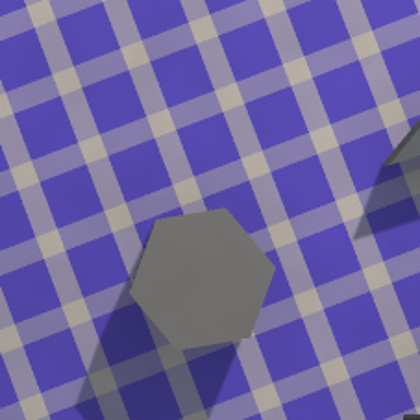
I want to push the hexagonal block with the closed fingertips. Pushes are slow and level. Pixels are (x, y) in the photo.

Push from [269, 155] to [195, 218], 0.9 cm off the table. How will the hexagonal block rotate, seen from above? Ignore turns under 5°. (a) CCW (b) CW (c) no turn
a
